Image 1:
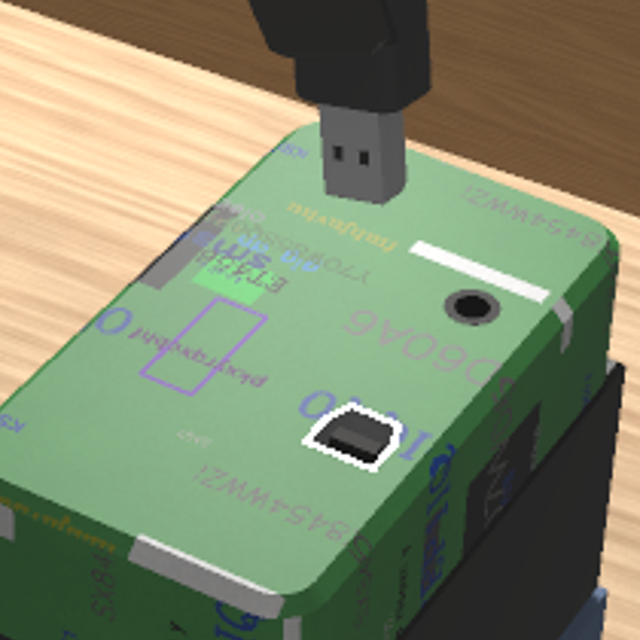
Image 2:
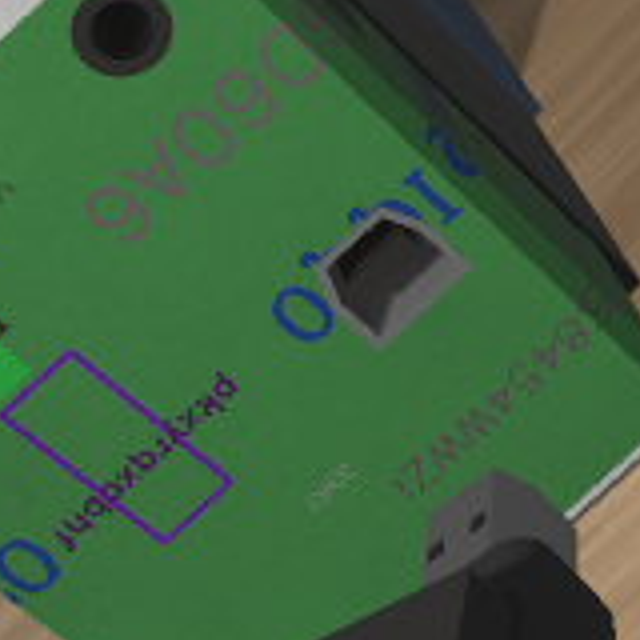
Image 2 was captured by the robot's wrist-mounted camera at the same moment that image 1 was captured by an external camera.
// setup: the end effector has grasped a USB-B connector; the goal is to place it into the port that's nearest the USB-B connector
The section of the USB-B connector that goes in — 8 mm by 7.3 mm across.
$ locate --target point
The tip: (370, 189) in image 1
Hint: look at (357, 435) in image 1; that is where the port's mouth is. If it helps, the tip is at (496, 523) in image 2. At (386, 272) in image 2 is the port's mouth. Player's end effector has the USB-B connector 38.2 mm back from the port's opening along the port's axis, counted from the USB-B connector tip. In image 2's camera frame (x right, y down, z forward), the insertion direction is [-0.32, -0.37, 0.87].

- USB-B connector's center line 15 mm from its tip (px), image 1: (362, 69)
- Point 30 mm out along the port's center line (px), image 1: (368, 245)
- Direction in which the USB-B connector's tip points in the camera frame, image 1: [0.03, 0.92, 0.39]
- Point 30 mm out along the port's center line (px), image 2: (471, 460)
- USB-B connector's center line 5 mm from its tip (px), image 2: (493, 567)
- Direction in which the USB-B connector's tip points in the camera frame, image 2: [-0.05, -0.39, 0.92]
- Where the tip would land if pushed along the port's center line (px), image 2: (384, 274)
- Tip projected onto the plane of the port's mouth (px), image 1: (355, 434)
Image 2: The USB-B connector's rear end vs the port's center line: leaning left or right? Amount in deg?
Left, 15 degrees
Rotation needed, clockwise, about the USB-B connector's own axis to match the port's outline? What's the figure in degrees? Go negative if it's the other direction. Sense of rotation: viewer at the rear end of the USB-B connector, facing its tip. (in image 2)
-1
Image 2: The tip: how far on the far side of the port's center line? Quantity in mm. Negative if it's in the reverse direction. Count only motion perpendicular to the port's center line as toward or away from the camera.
0.1
